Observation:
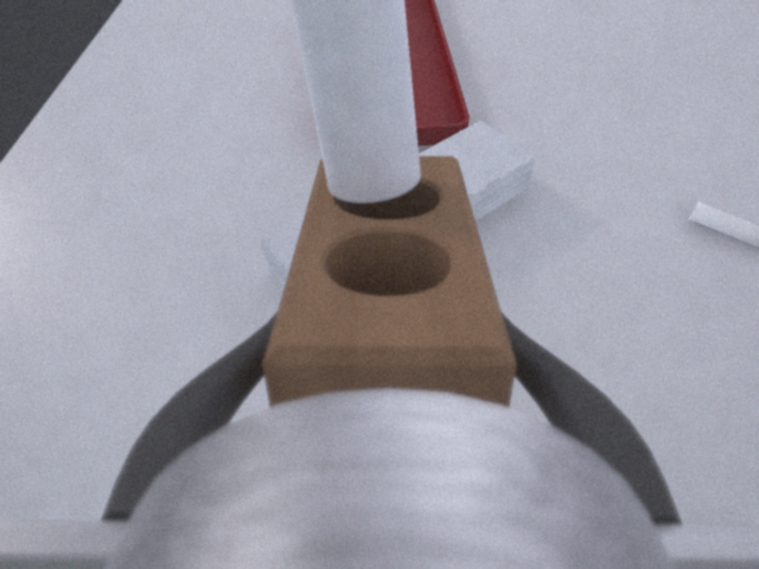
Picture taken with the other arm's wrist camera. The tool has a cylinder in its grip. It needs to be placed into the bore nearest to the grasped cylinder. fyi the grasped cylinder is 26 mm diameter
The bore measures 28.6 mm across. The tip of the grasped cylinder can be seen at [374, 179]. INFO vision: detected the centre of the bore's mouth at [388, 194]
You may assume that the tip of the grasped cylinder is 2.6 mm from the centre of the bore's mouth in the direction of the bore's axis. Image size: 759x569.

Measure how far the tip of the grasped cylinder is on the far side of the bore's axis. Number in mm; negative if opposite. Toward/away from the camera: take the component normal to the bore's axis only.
+4.4
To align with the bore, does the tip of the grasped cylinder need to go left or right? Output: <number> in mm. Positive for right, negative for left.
+3.9
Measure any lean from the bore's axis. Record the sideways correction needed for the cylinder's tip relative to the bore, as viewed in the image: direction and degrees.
Left, 7°
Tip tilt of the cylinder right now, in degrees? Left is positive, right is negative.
-7°
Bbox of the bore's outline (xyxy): [336, 174, 440, 217]
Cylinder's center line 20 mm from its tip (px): [363, 109]
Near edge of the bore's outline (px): [389, 218]
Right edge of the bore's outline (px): [439, 194]
